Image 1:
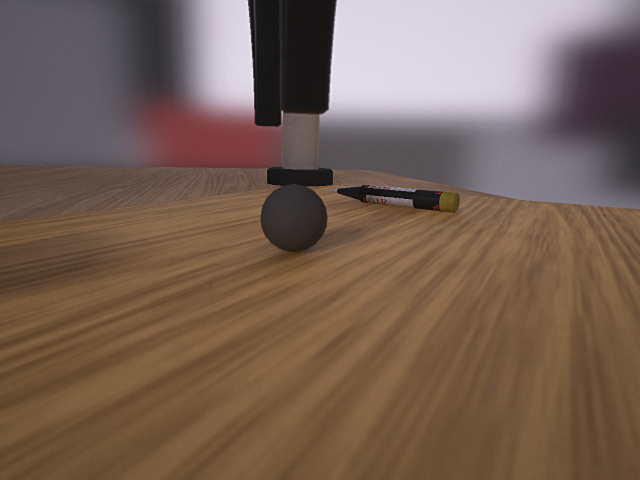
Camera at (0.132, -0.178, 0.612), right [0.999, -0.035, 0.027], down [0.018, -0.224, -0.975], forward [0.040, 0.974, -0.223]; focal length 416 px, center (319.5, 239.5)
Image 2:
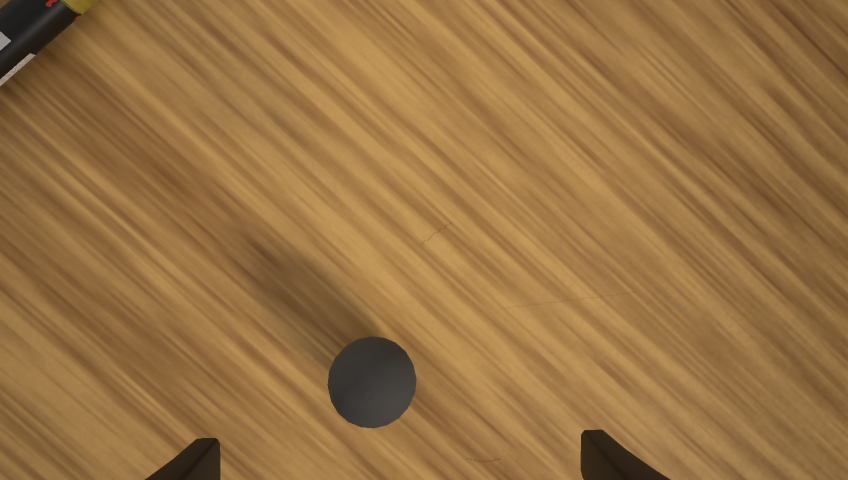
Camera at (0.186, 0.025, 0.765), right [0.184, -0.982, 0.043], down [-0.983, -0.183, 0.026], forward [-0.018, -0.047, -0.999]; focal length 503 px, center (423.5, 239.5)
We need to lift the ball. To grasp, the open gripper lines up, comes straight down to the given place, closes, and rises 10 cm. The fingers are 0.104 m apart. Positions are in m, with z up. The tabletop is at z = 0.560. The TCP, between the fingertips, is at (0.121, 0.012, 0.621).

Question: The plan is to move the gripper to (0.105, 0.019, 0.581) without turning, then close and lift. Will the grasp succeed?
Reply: No

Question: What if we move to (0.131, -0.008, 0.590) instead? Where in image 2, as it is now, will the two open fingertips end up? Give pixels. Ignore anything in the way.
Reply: (314, 401) and (608, 395)

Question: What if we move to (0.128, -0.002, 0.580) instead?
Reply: (302, 394) and (581, 389)

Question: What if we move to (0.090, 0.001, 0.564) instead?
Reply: (287, 475) and (544, 469)

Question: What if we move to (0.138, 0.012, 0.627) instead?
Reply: (225, 407) and (598, 400)

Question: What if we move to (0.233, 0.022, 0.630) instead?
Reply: (247, 54) and (635, 58)

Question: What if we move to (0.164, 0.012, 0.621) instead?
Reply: (247, 313) and (608, 309)

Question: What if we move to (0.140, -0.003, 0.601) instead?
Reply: (299, 382) and (612, 377)

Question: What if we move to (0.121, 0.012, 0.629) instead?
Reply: (210, 474) and (590, 465)
